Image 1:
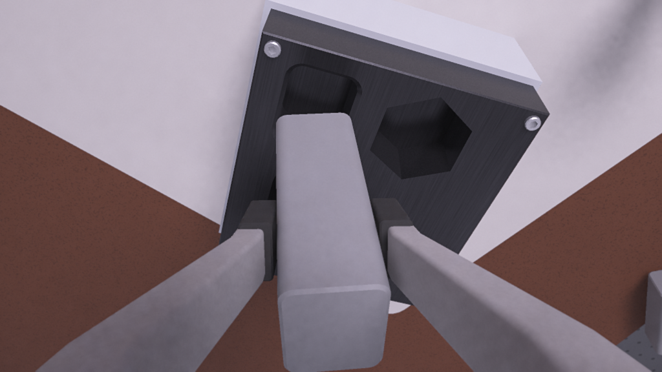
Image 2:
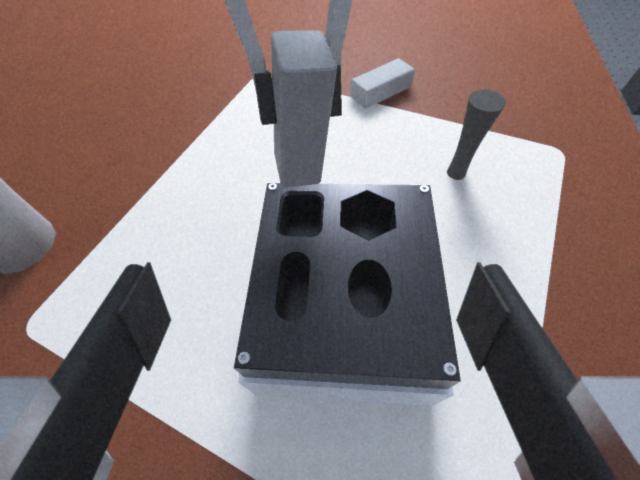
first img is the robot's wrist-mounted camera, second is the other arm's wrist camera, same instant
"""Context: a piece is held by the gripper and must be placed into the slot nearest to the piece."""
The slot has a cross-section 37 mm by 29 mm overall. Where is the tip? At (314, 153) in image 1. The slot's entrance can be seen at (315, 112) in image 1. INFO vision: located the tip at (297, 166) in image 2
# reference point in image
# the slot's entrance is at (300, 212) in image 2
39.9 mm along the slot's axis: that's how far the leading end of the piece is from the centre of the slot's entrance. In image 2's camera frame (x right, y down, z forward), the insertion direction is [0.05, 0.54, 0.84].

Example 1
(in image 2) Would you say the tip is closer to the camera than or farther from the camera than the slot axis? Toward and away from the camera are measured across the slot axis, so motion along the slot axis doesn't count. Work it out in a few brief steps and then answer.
Image 2: tip at (297, 166), slot at (300, 212)
Image 1: tip at (314, 153), slot at (315, 112)
Let g be the gap along the axis, d the offset away from image 2's camera, and s the offset to the right in image 2
s ≈ 1.8 mm
In image 2 it looks 29.2 mm out along the axis: 0.6 g + 0.8 d = 29.2
In image 1 it looks 14.4 mm out along the axis: 0.5 g - 0.86 d - 0.04 s = 14.4
Solving: g = 40.1 mm, d = 6.5 mm
Answer: Farther

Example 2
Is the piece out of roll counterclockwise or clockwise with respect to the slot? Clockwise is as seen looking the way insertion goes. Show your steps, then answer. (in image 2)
Across its tip, its midline runs from (278, 168) to (315, 165)
Matched to the slot, that would run from (278, 164) to (315, 168)
So it's rolled about 16° counterclockwise
Answer: Counterclockwise

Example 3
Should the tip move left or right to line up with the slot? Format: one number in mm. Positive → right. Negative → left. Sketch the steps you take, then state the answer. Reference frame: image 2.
Tip at (297, 166), slot at (300, 212)
Gap along the axis ≈ 39.9 mm
Pushed straight in, it lands at (302, 205)
Its miss has a component of 2.4 px right
Scale that way ≈ 1.37 px/mm
Offset = 2.4 / 1.37 = 1.8 mm
Answer: -1.8

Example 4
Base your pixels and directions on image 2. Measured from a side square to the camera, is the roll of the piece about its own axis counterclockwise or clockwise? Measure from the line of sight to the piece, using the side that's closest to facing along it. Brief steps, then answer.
Across its tip, its midline runs from (278, 168) to (315, 165)
Square to the camera, that would run from (278, 165) to (315, 168)
So it's rolled about 13° counterclockwise
Answer: Counterclockwise

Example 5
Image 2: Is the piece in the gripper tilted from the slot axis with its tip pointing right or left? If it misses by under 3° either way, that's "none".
Left
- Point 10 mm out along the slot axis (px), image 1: (313, 124)
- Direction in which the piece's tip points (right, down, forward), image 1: [-0.09, -0.63, 0.77]
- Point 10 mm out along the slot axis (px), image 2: (299, 204)
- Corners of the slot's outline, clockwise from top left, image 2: (283, 192), (322, 193), (319, 234), (278, 233)
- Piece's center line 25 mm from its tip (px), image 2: (298, 135)
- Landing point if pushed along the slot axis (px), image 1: (320, 99)

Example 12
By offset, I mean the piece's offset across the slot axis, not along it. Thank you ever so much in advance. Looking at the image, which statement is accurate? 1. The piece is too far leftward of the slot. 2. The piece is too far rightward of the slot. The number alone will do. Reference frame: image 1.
2

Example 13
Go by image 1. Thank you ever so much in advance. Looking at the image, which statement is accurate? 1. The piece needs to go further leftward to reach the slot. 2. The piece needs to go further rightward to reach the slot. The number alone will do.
1

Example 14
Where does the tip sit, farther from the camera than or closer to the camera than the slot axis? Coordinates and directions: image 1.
Closer

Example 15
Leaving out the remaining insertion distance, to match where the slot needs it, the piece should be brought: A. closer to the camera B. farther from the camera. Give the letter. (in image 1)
B
